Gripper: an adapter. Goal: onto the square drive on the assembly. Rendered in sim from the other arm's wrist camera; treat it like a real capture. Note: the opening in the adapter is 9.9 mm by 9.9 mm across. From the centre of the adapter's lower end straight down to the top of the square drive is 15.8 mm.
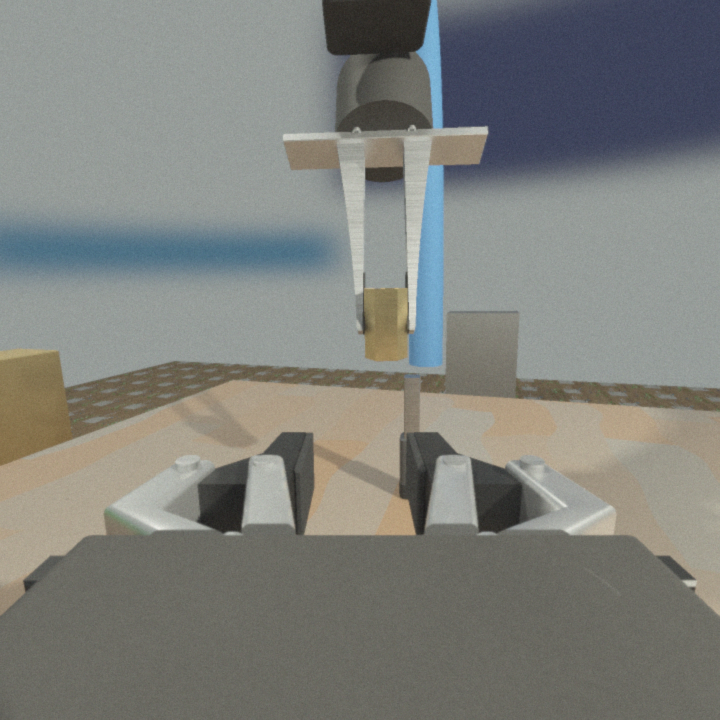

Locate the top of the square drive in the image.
(412, 376)
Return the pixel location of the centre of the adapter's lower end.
(386, 357)
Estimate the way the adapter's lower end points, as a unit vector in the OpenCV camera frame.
[0.02, 0.98, 0.18]
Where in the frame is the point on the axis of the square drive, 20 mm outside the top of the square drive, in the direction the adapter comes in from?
(412, 343)
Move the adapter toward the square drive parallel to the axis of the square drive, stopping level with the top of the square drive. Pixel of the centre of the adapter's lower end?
(386, 385)
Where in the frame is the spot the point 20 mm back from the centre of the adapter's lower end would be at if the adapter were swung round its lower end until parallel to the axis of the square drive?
(385, 321)
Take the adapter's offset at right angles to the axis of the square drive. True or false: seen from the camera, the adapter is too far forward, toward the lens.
True
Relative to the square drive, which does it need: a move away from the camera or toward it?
away
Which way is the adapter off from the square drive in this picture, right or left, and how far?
Left, 15.0 mm
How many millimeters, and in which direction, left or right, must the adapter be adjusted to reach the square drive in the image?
15.0 mm, right
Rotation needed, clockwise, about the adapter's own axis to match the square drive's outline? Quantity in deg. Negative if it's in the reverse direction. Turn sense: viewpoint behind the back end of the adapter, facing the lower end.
6.8
